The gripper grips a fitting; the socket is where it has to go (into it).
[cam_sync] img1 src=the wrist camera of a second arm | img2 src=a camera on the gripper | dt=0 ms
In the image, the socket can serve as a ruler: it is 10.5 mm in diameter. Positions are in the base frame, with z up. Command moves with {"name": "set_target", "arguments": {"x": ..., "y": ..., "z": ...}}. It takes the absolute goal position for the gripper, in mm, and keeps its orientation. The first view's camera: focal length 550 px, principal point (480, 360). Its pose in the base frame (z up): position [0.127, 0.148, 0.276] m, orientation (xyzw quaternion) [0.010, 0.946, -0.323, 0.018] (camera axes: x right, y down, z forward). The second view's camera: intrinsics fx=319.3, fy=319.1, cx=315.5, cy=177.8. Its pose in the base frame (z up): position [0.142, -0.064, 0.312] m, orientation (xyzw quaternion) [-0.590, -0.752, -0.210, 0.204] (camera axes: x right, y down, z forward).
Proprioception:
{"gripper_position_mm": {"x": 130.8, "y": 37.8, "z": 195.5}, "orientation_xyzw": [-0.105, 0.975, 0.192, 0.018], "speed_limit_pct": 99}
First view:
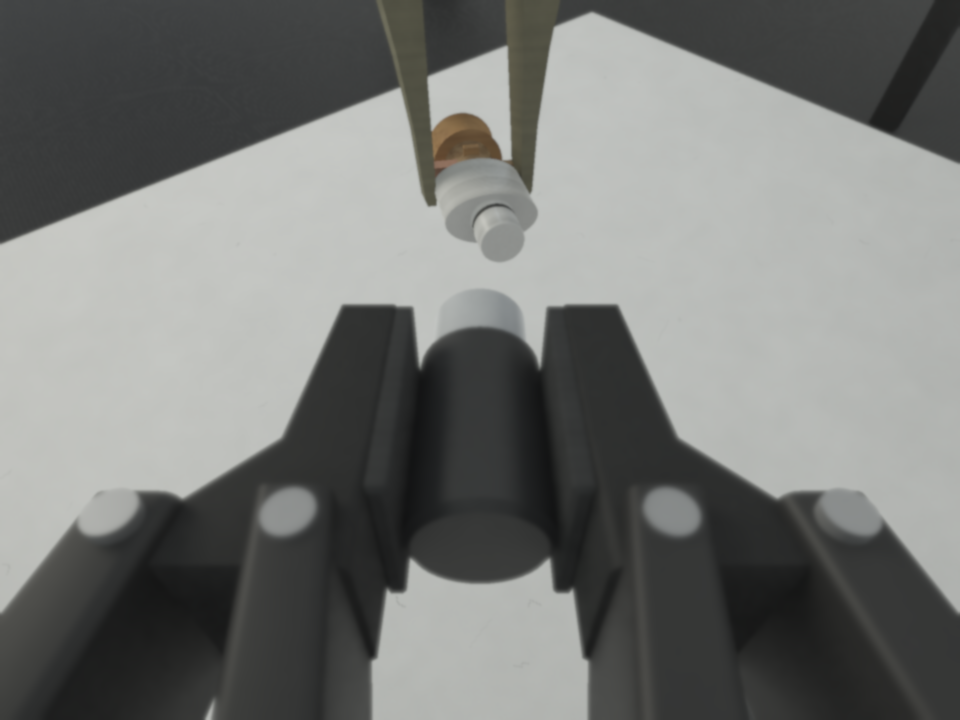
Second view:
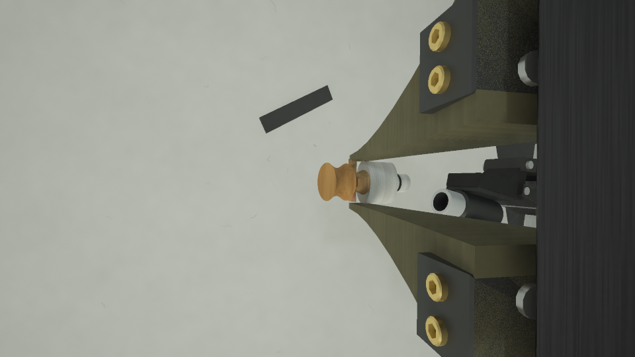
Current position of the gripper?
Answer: {"x": 130.8, "y": 37.8, "z": 195.5}
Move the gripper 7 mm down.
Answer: {"name": "set_target", "arguments": {"x": 130.8, "y": 37.8, "z": 188.5}}
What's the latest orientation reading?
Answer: [-0.105, 0.975, 0.192, 0.018]
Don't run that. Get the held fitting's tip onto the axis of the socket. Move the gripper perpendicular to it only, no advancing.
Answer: {"name": "set_target", "arguments": {"x": 135.4, "y": 37.7, "z": 195.9}}
